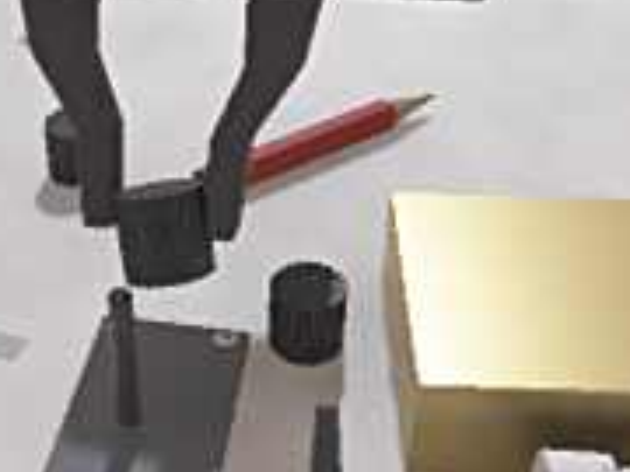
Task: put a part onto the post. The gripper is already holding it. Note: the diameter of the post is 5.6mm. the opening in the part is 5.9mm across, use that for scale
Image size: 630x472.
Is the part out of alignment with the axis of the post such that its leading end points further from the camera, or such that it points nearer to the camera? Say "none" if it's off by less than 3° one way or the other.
nearer

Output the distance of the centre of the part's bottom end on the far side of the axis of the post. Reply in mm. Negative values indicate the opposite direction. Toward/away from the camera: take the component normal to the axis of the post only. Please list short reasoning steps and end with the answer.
Leading end at (170,275), post at (119,292)
Gap along the axis ≈ 4.7 mm
Pushed straight on, it lands at (171,292)
Its miss has a component of 3.0 px nearer to the camera
Scale that way ≈ 3.09 px/mm
Offset = 3.0 / 3.09 = 1.0 mm
Answer: -1.0
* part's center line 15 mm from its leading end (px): (159,205)
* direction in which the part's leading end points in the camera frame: [0.15, 0.97, 0.18]
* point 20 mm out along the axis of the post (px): (113,216)
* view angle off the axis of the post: 49°
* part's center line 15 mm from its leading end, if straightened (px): (168,217)
